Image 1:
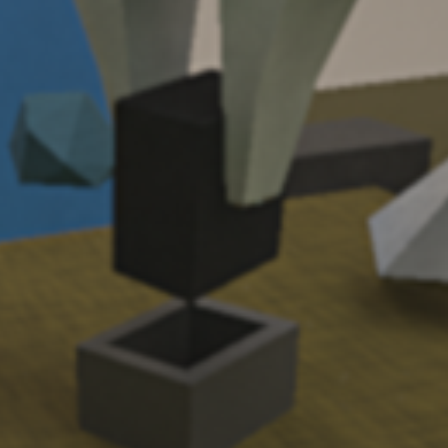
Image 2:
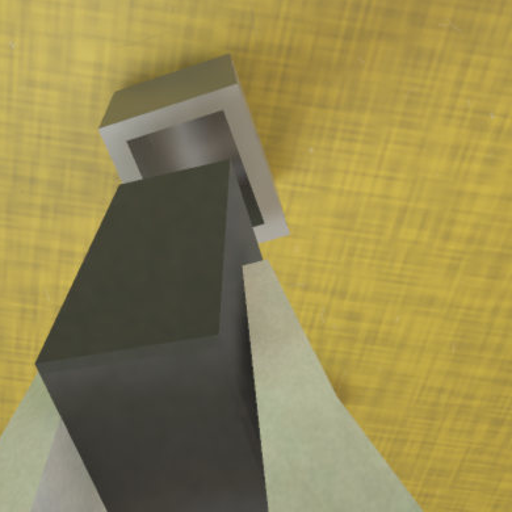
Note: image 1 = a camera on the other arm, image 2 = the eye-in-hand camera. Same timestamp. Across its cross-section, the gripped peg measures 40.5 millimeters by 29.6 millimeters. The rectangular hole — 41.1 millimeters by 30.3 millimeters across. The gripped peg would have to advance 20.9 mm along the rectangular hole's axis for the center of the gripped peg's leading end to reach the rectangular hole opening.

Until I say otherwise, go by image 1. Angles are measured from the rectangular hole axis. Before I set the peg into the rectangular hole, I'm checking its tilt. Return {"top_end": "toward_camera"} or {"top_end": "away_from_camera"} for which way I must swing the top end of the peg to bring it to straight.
{"top_end": "away_from_camera"}

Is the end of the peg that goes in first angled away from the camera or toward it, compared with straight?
away

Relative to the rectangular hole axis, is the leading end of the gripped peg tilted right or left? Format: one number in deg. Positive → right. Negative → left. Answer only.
-3

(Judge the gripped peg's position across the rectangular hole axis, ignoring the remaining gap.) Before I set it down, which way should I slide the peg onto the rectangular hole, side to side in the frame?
Left

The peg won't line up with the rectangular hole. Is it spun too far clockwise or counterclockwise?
It's spun 2° too far clockwise.

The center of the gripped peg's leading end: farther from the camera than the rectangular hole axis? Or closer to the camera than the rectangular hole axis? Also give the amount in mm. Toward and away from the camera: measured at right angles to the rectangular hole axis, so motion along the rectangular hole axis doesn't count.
Farther, 1 mm

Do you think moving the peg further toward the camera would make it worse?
No

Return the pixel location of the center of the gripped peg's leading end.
[195, 266]

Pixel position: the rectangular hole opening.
[188, 334]

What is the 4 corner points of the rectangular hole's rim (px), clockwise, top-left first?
[105, 343], [189, 302], [270, 324], [186, 370]

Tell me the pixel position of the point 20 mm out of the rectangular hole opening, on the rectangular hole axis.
[189, 271]

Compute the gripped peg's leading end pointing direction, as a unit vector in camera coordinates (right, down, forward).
[0.02, 0.85, 0.53]

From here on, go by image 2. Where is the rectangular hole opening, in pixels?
[197, 183]

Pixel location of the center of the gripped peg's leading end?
[198, 236]

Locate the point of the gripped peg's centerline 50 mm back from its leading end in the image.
[166, 447]

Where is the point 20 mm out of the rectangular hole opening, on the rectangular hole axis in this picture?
[197, 227]

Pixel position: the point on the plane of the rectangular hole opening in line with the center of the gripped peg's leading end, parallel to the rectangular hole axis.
[197, 190]

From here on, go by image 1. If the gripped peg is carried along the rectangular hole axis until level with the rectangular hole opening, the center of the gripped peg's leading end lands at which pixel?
[194, 332]

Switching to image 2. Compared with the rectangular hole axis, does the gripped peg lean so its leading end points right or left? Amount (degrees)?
Right, 6°

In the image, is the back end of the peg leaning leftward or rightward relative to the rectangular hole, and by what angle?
Leftward, 6°
